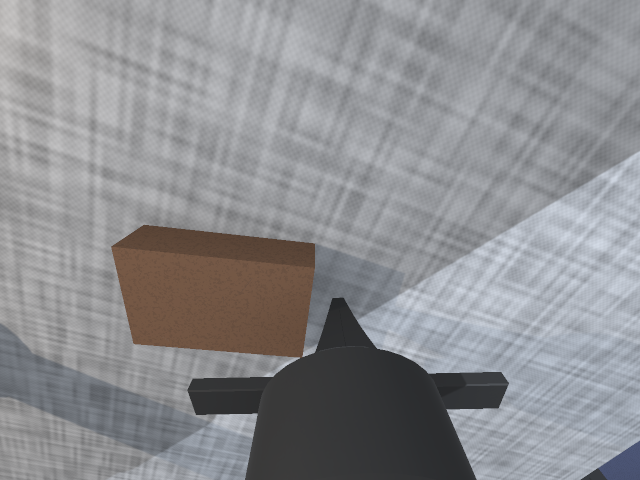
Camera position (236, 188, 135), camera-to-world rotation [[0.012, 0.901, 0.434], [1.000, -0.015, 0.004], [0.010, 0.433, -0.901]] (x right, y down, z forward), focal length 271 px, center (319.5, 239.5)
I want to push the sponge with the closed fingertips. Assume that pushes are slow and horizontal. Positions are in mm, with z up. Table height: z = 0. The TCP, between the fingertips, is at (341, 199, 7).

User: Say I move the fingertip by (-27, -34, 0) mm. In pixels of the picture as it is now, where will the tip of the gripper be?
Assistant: (277, 267)

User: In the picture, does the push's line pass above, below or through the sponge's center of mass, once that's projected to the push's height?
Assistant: Above it

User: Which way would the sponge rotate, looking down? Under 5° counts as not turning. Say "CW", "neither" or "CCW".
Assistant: CCW
